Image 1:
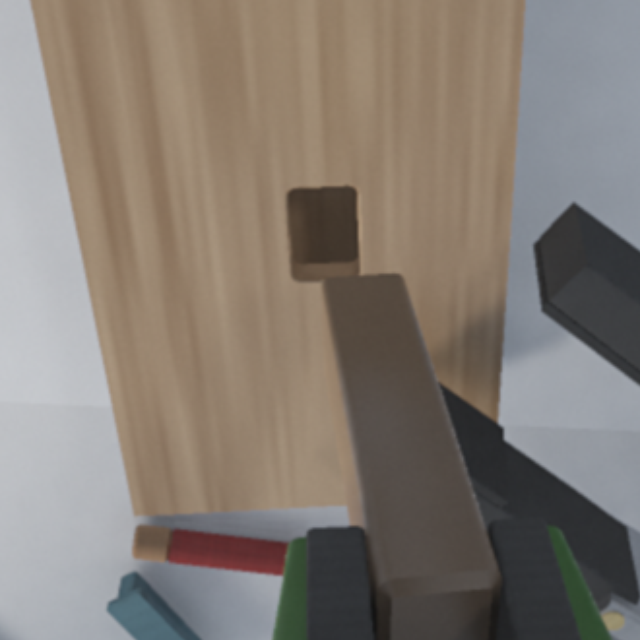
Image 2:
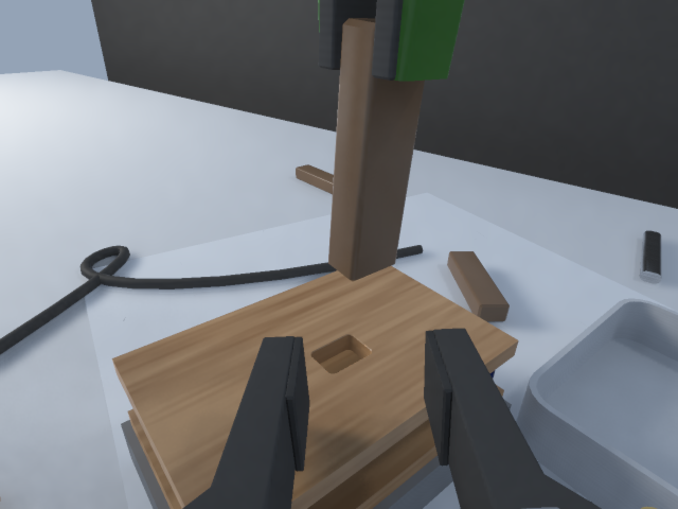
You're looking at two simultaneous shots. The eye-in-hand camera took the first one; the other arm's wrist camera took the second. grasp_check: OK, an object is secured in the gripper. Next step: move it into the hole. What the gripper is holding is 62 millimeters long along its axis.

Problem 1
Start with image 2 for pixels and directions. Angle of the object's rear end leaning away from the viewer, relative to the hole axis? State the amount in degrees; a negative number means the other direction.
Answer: -3
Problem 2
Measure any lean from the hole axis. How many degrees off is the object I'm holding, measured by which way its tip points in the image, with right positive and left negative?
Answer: -2°
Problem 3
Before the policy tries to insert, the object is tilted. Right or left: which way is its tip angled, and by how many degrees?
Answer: Left, 2 degrees
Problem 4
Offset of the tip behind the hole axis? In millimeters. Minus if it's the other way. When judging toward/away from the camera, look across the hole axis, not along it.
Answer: -2
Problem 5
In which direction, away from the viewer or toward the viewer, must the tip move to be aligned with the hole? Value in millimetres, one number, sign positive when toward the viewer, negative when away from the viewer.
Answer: -2
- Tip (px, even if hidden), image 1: (363, 324)
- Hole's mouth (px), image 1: (324, 235)
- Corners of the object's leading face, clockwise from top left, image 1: (328, 281), (395, 276), (395, 365), (332, 370)
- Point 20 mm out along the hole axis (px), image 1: (327, 290)
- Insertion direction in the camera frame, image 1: [-0.05, -0.59, 0.80]
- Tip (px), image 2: (361, 265)
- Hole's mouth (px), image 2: (341, 352)
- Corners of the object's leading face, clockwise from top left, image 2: (331, 265), (370, 251), (391, 265), (352, 281)
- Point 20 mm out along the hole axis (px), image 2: (343, 302)
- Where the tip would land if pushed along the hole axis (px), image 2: (356, 358)
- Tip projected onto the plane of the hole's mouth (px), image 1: (352, 222)
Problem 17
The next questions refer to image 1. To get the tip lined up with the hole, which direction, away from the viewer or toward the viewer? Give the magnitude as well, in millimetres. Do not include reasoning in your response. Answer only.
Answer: Away, 2 mm
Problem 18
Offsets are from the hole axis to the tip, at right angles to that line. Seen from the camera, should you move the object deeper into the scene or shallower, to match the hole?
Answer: Deeper
